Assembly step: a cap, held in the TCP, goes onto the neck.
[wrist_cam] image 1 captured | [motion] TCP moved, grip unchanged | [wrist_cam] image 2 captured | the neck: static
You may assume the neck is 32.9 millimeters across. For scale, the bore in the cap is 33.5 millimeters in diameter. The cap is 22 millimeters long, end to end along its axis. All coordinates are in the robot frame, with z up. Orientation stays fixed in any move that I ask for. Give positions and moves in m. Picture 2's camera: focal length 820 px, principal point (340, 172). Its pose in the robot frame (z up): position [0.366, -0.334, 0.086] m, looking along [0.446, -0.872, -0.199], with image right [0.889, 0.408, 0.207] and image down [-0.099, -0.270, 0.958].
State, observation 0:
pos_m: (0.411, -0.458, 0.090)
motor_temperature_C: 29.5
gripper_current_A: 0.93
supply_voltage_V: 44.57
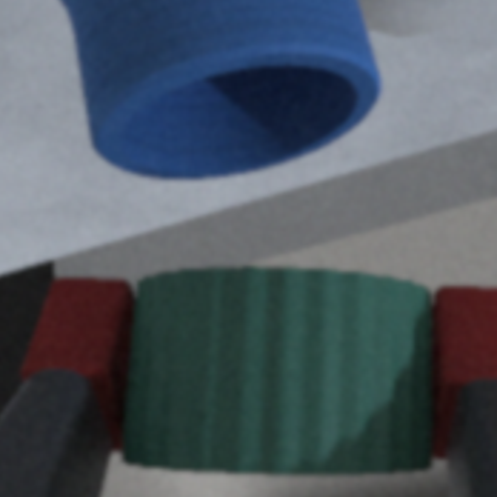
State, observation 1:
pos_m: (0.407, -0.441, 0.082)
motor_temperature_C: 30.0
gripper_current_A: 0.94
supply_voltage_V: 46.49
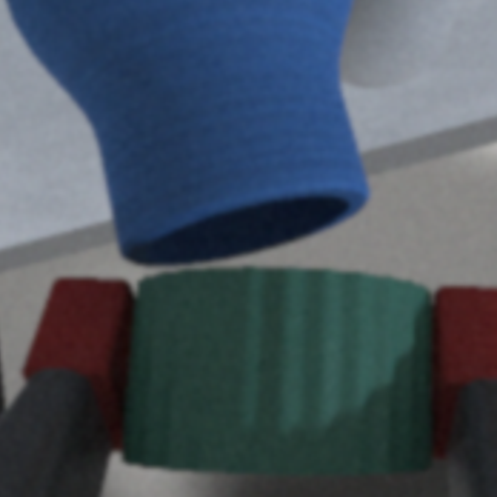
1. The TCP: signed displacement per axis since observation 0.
(-0.004, 0.017, -0.008)
